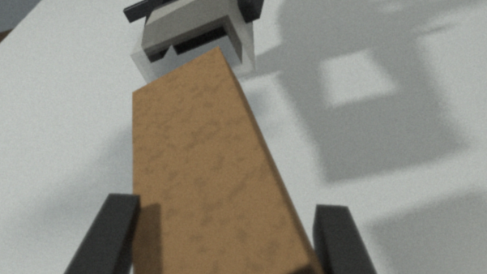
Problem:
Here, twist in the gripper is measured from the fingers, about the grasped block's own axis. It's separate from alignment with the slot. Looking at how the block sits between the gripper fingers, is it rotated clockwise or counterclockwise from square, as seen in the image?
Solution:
Counterclockwise
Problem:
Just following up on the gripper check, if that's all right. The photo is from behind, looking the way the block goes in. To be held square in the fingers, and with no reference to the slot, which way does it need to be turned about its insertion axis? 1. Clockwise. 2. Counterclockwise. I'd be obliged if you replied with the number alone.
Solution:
1
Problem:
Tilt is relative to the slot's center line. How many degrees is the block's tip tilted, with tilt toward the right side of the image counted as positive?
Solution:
-12.2°
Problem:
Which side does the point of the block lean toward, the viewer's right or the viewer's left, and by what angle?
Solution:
The viewer's left, 12.2°
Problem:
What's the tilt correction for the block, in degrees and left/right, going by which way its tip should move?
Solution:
12.2° right
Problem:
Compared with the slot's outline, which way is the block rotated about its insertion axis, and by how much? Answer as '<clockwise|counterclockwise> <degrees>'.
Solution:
counterclockwise 1.8
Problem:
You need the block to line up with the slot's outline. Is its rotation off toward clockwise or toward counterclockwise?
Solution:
It's off toward counterclockwise.
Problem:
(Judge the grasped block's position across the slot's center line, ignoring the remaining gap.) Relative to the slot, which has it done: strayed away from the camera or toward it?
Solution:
toward
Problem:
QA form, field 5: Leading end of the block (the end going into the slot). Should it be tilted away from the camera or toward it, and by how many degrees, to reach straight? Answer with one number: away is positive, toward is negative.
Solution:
-3.0°
